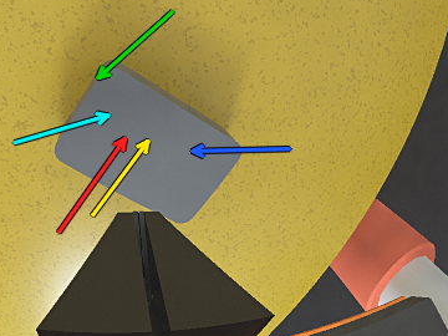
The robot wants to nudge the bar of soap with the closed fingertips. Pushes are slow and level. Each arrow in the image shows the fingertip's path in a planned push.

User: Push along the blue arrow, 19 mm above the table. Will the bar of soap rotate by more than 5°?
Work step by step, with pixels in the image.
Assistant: The push goes from (289, 148) to (192, 151).
In the image, it goes mostly left.
The center of mass is at (148, 144). Projected to the push's height, it's at (150, 149).
The push's line passes through the center of mass.
Pushing left, through the center of mass, slides it with almost no turn.
Answer: No
